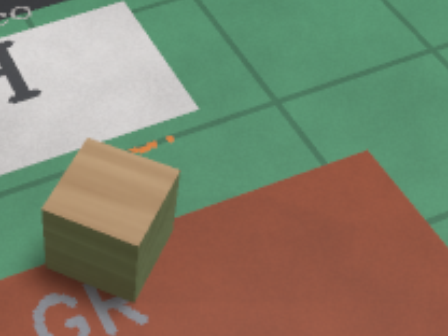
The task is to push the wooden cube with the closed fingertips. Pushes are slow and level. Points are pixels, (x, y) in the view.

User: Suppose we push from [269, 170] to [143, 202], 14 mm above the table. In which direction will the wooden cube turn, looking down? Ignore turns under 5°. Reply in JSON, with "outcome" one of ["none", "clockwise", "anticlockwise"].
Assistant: {"outcome": "none"}
